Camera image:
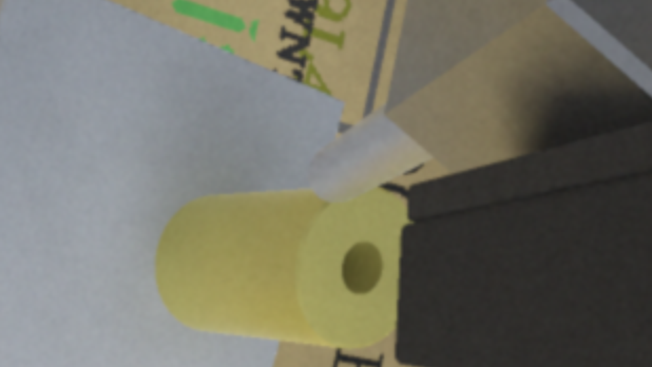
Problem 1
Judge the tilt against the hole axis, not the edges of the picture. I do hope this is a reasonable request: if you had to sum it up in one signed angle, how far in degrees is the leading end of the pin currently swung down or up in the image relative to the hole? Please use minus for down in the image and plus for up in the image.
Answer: -7°
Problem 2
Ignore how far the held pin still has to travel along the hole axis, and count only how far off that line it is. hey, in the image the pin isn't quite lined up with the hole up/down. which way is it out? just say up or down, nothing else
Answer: up
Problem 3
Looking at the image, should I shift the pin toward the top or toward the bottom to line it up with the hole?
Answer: Shift it toward the bottom of the image.
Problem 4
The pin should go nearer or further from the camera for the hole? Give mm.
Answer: Further, 20 mm.
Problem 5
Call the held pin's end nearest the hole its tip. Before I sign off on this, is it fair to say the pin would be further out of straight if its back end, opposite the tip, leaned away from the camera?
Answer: No
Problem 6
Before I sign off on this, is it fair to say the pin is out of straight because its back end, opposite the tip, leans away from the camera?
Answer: No
